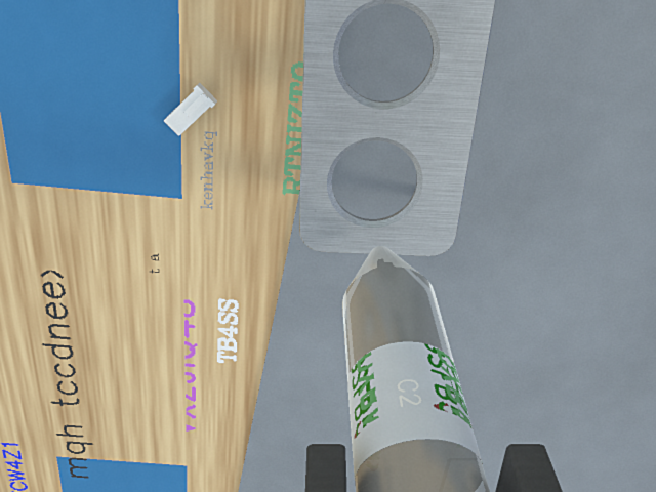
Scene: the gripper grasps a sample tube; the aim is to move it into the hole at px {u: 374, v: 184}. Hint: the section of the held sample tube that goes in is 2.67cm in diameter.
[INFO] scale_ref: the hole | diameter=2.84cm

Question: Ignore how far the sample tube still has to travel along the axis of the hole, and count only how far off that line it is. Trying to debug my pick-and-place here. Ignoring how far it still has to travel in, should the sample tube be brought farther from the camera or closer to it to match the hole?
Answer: Closer
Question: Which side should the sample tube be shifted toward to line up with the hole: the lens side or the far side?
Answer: the lens side
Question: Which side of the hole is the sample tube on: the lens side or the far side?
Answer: the far side
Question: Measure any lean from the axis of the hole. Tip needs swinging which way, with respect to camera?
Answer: Away from the camera.
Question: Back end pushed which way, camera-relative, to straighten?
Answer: Toward the camera.
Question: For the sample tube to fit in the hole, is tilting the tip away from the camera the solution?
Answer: Yes
